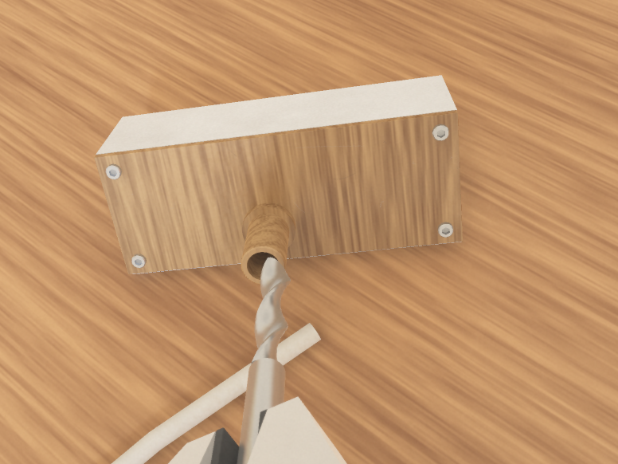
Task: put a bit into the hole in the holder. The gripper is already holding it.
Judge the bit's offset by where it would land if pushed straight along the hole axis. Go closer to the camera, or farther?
Farther.

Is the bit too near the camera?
Yes

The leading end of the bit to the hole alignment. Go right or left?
Left

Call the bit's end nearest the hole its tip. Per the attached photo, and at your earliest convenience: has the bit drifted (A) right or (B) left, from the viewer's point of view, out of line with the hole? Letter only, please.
A

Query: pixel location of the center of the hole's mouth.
[263, 266]

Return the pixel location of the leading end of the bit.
[276, 268]

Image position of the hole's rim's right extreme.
[279, 268]

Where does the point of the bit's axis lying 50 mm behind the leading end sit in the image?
[266, 377]

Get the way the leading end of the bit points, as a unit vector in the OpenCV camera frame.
[0.06, -0.48, 0.87]

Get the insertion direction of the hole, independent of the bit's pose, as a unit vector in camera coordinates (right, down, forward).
[0.08, -0.49, 0.87]

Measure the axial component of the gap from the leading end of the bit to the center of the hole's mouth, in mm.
6.4 mm

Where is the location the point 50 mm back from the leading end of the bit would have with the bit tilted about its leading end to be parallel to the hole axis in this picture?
[263, 378]

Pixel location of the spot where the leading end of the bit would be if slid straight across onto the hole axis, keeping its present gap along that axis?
[261, 277]

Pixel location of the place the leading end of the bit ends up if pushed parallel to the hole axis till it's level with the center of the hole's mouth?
[278, 257]
